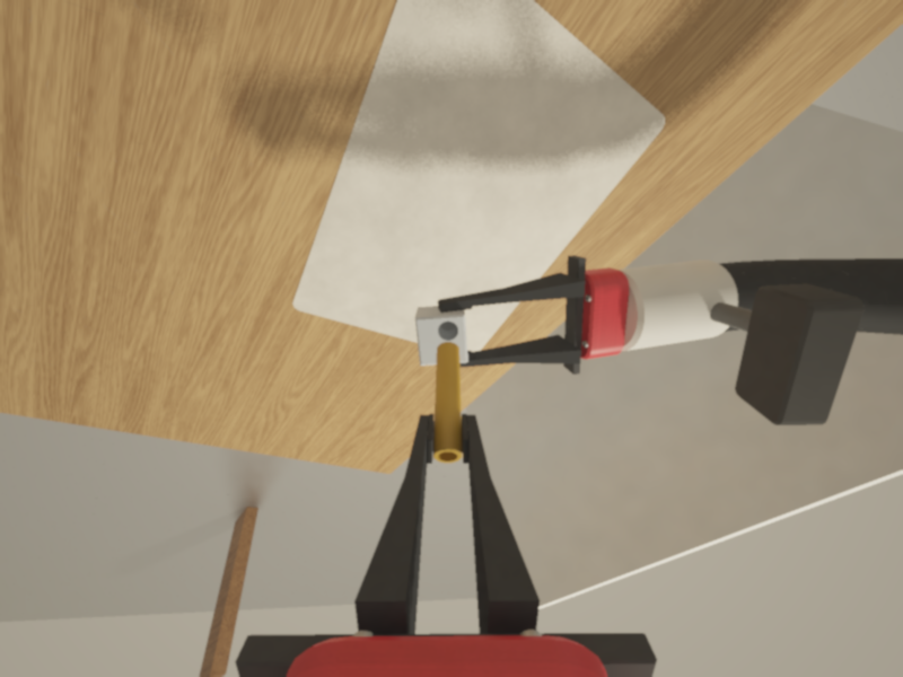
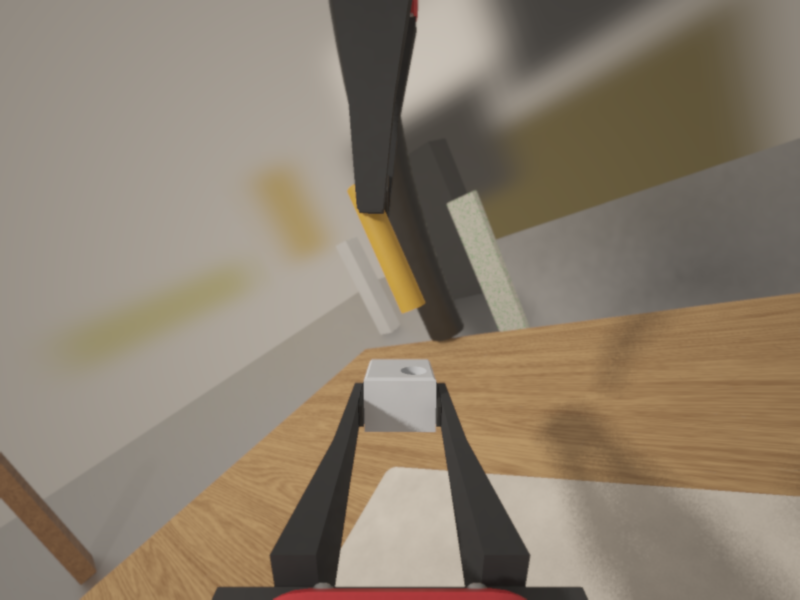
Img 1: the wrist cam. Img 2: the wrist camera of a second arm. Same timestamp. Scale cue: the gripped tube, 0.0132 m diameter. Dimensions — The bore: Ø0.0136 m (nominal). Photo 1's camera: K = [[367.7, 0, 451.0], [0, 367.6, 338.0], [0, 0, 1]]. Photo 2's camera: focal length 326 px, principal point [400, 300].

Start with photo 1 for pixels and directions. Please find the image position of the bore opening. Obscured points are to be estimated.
[448, 331]
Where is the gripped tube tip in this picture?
[448, 349]
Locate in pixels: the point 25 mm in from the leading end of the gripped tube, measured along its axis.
[447, 384]
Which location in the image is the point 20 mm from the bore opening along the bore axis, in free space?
[448, 341]
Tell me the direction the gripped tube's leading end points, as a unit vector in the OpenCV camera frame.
[0.00, -0.70, 0.71]
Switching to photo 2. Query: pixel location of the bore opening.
[413, 370]
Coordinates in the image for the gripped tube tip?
[413, 308]
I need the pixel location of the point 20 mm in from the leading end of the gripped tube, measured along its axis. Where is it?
[397, 271]
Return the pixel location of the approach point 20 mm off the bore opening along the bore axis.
[413, 332]
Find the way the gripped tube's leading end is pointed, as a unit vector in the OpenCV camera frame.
[0.41, 0.91, 0.06]
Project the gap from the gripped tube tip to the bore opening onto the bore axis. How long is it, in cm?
3.23 cm
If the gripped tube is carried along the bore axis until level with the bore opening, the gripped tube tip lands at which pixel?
[413, 370]
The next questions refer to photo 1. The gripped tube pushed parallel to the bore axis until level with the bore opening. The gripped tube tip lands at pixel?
[448, 331]
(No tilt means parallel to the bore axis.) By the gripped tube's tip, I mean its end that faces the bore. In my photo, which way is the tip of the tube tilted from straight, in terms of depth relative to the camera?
Toward the camera
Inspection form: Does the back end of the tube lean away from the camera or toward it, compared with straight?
The back end leans 24° away from the camera.
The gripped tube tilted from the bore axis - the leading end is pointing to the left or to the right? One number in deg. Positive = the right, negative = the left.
0
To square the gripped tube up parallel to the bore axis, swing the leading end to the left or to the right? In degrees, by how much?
0°
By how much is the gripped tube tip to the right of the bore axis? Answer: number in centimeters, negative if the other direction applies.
0.00
